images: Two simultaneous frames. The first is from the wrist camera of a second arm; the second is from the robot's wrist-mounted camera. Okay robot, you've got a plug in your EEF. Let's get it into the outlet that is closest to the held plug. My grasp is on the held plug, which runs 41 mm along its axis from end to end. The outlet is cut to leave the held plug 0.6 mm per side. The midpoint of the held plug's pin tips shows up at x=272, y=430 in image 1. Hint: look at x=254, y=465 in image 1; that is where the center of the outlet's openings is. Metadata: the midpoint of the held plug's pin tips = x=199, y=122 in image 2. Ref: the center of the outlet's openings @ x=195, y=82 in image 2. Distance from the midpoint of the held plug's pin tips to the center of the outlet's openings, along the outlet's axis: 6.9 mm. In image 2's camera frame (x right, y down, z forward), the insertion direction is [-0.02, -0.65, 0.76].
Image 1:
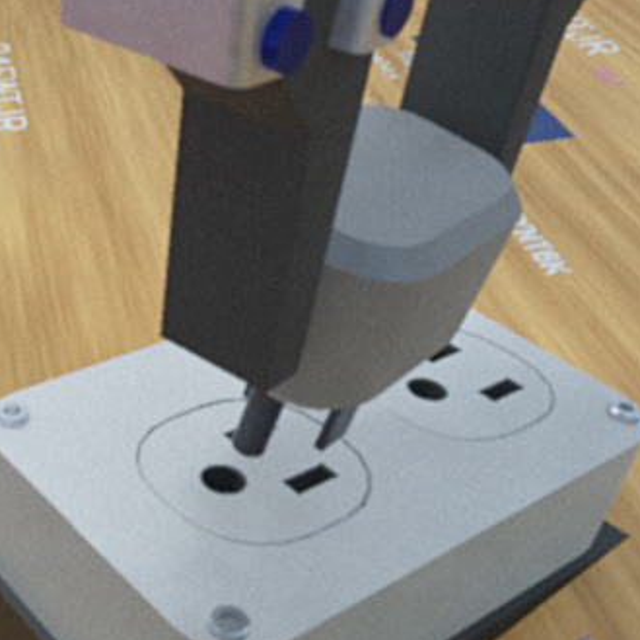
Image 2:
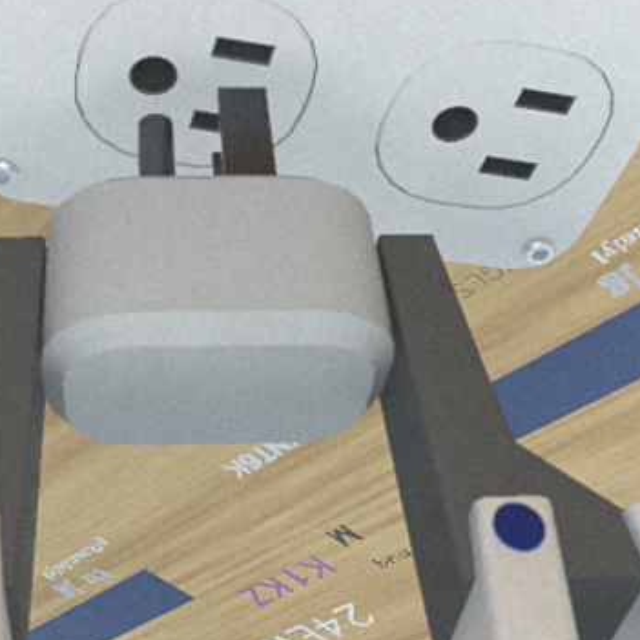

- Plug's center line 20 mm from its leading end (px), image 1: x=321, y=315
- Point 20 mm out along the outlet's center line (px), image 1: x=280, y=347
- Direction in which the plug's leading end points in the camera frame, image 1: [-0.19, 0.70, 0.69]
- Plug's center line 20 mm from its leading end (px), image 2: x=207, y=244
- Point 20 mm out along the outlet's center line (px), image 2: x=202, y=180
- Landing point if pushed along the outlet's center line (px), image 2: x=196, y=90
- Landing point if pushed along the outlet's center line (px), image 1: x=263, y=469

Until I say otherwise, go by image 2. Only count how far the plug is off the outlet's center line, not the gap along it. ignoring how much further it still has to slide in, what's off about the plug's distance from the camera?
it's too far

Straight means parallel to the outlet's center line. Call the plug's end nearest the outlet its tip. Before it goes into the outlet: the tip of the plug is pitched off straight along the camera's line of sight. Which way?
Toward the lens

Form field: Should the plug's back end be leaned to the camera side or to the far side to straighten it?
The back end should be leaned 9° to the camera side.

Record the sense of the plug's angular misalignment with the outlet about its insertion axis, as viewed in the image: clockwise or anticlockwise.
anticlockwise

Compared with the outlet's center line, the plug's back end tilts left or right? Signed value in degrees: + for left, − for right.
1
